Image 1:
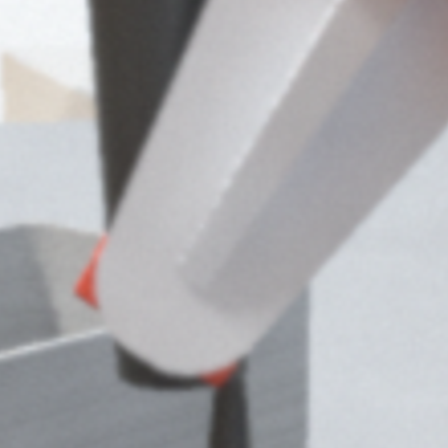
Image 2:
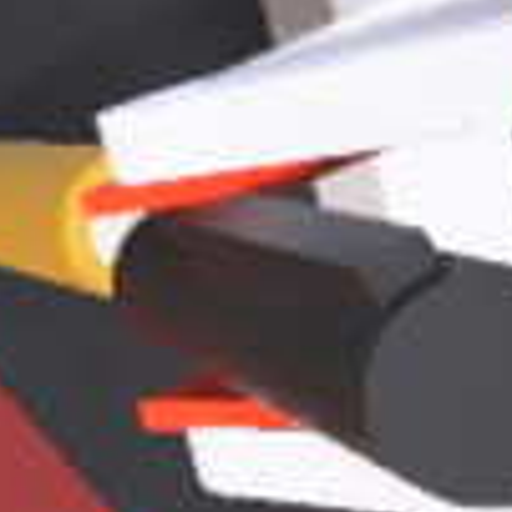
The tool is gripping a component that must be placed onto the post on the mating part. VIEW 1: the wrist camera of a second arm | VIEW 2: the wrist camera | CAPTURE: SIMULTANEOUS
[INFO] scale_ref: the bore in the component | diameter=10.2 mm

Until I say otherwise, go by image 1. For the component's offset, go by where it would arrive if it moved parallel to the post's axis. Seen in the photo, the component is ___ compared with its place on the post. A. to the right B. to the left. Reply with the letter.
B

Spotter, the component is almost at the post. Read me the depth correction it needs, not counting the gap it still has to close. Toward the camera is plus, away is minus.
-1.5 mm

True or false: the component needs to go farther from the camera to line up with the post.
True

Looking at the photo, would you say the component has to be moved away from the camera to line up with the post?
Yes

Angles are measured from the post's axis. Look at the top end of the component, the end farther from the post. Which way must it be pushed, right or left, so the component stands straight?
Right

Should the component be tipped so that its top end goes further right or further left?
right

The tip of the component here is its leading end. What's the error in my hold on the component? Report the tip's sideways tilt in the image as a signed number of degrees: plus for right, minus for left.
3°
